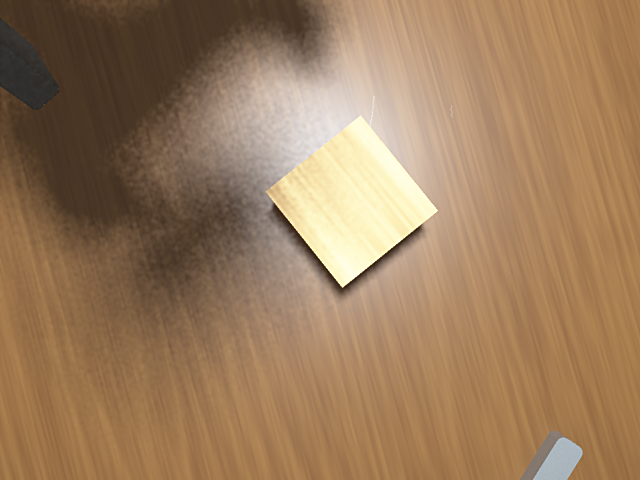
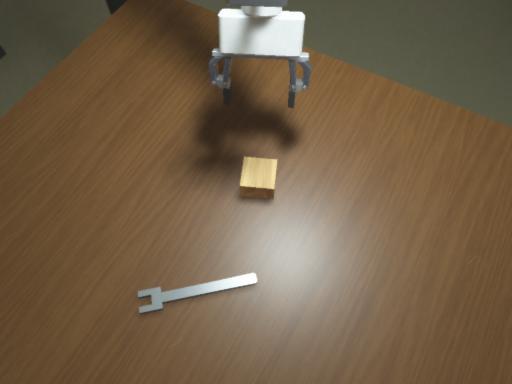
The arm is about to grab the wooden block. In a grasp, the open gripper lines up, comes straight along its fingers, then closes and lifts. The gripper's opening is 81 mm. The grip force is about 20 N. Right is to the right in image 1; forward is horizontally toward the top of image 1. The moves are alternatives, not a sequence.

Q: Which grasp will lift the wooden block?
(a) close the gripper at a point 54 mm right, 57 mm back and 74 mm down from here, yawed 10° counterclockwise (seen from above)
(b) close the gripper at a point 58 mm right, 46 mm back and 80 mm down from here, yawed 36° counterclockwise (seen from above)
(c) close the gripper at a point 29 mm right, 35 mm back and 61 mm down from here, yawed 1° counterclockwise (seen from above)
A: (a)
